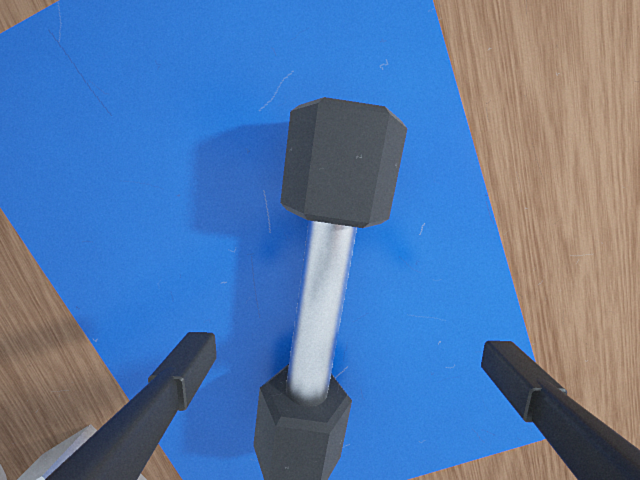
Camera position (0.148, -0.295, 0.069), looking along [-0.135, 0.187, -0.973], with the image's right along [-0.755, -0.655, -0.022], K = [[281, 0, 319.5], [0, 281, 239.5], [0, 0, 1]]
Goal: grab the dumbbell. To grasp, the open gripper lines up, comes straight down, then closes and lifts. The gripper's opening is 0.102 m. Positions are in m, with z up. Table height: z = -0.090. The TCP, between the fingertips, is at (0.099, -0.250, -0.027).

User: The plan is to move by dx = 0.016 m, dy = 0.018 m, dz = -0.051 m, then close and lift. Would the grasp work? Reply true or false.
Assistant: true

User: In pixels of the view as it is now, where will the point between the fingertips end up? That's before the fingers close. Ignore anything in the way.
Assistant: (299, 299)

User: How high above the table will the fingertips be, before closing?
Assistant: 0.012 m

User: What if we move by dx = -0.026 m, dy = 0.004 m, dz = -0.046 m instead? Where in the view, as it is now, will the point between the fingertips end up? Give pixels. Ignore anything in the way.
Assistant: (371, 331)

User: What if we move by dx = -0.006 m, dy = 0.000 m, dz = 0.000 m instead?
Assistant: (358, 358)
